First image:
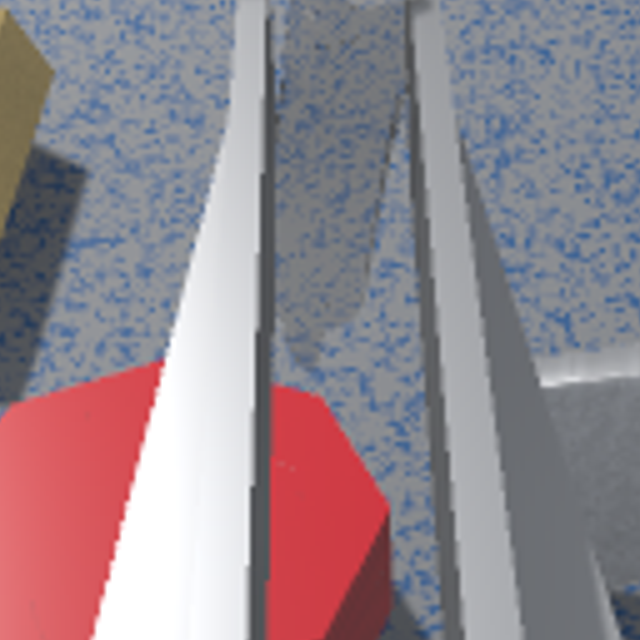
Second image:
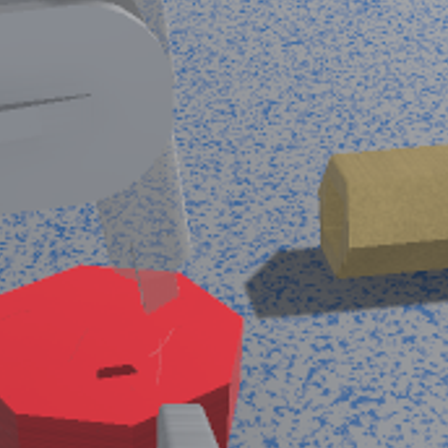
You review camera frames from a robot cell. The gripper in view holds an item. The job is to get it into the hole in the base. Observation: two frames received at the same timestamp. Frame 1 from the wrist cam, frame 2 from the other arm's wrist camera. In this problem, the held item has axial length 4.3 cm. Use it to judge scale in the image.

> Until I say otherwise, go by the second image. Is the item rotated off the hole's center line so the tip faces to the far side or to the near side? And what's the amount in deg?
far side, 10 deg
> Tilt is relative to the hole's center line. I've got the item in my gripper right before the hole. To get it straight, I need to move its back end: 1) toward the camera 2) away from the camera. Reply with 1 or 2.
2
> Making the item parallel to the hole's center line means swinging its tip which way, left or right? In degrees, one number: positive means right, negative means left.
-8
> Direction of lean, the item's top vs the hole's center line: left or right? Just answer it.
left
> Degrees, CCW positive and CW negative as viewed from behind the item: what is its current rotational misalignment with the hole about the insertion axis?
23°
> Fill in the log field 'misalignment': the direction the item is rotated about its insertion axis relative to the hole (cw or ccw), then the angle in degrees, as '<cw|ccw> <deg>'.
ccw 23
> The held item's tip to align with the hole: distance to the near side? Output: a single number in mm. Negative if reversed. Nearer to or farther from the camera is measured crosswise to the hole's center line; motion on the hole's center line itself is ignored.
-3.2
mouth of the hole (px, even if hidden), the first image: [252, 509]
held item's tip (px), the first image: [299, 349]
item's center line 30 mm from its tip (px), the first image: [341, 85]
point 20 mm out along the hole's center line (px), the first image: [243, 318]
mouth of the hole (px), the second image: [115, 371]
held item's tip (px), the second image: [159, 302]
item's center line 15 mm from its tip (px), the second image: [140, 203]
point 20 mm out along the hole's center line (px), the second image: [110, 236]
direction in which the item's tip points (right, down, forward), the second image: [0.20, 0.63, 0.75]
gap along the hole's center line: 12.6 mm
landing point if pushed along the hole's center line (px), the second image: [160, 385]
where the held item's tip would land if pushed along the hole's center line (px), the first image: [303, 466]
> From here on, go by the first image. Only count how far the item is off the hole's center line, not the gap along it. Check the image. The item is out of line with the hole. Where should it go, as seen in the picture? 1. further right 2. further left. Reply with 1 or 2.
2
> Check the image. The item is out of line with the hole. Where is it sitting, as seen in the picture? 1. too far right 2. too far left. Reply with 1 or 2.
1
